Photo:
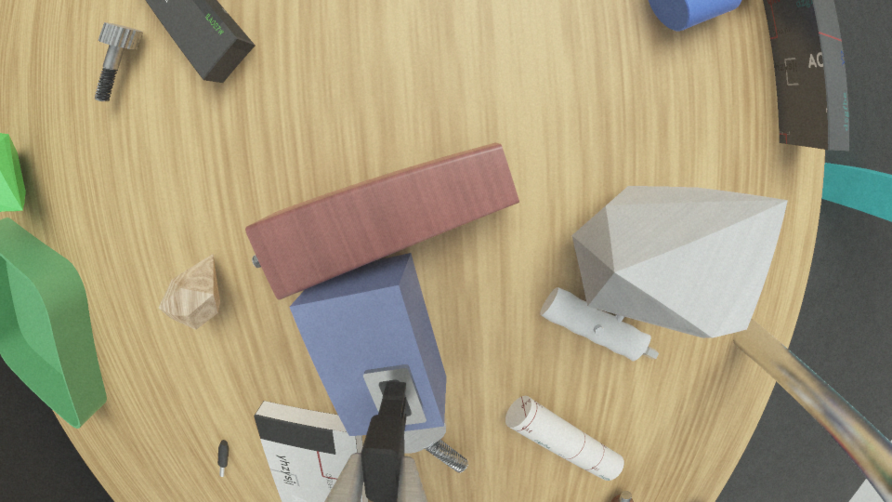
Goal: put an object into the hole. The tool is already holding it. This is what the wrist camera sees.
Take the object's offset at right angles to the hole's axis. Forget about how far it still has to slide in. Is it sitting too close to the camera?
Yes
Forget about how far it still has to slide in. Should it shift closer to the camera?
No
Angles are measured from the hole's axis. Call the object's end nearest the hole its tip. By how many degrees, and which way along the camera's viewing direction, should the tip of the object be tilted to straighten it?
9° toward the camera
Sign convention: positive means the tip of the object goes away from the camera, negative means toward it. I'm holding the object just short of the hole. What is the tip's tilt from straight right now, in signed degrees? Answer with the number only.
9
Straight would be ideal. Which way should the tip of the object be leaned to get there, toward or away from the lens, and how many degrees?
Toward the lens, 9°
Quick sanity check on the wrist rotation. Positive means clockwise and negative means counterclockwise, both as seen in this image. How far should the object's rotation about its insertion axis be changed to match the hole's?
-15°
